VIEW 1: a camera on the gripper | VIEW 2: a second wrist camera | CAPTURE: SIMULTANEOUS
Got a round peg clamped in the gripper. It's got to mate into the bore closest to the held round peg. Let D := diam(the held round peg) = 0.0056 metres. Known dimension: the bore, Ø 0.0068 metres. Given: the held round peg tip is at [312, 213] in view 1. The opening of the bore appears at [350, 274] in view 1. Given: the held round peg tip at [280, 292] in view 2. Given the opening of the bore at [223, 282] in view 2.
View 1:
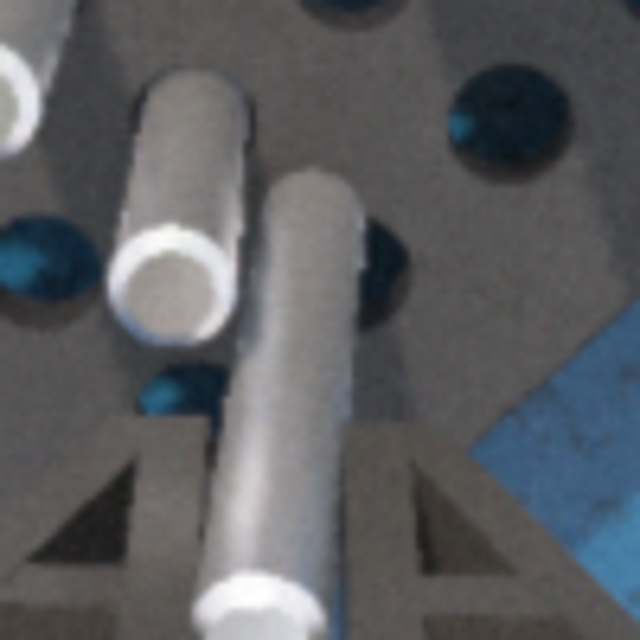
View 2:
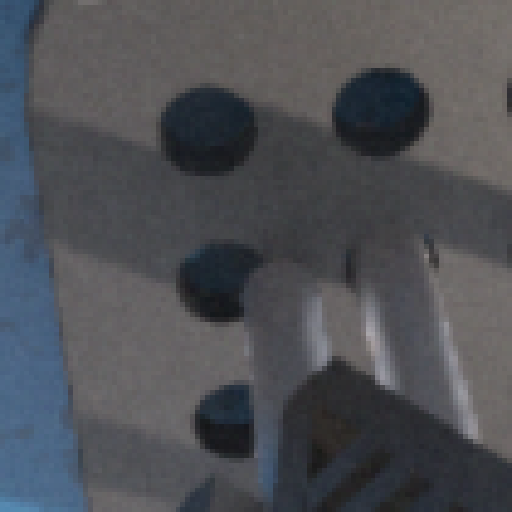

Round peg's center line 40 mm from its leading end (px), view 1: [267, 572]
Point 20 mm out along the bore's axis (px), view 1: [357, 409]
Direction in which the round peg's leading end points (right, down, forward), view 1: [0.09, -0.39, 0.92]
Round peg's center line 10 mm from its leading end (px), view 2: [289, 355]
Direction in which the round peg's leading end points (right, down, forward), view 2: [-0.03, -0.44, 0.90]
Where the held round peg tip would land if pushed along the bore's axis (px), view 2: [280, 289]
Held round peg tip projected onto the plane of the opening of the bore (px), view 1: [312, 212]

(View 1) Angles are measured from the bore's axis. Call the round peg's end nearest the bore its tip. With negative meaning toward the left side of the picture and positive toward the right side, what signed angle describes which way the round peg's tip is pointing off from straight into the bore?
+3°

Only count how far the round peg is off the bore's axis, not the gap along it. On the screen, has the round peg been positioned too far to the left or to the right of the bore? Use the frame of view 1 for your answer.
It has been positioned too far to the left.

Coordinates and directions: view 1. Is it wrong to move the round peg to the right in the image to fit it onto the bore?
No

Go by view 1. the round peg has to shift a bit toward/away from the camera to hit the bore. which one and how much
away, 3.6 mm

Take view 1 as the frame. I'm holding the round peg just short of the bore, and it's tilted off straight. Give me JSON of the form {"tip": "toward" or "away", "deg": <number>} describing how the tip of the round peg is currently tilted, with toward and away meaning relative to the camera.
{"tip": "toward", "deg": 4}
